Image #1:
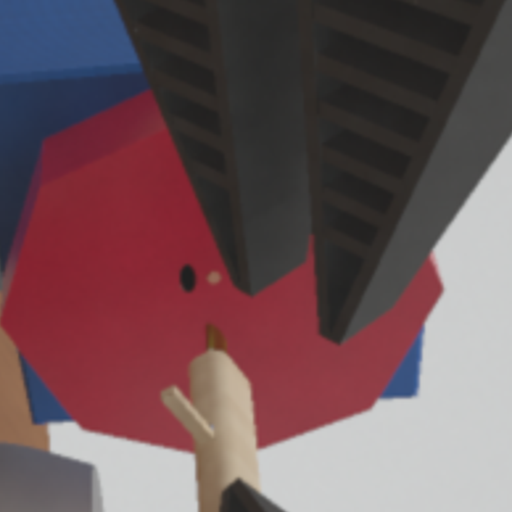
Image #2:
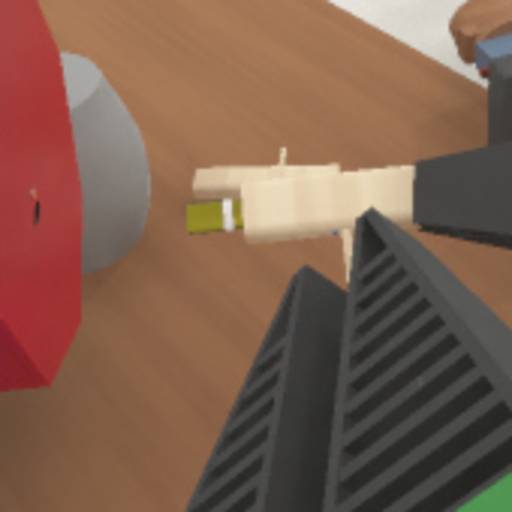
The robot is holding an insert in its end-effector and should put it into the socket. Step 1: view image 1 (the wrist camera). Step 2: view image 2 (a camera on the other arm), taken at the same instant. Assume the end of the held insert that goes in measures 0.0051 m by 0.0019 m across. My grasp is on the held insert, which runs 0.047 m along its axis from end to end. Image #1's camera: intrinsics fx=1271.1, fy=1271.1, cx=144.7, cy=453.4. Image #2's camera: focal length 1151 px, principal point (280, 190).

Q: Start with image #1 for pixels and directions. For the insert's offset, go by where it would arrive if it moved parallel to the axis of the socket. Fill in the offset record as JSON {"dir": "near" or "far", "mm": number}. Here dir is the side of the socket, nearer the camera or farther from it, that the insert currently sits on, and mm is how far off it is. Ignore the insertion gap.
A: {"dir": "near", "mm": 10.2}

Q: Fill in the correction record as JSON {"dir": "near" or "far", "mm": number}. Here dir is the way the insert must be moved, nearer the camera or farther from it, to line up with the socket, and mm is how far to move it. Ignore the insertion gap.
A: {"dir": "far", "mm": 10.2}

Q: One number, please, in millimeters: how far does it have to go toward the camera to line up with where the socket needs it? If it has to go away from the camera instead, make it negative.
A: -10.2 mm

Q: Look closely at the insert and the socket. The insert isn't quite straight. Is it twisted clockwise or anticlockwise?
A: anticlockwise

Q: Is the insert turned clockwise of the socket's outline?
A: No.

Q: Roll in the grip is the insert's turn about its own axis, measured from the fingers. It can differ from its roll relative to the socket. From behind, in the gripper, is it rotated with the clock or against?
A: with

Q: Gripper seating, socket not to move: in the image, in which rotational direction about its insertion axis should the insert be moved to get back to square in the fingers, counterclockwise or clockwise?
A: Counterclockwise

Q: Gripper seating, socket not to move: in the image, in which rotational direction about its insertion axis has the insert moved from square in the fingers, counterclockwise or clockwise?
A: Clockwise

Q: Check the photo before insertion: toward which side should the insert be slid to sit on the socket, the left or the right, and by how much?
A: The left, 3.5 mm
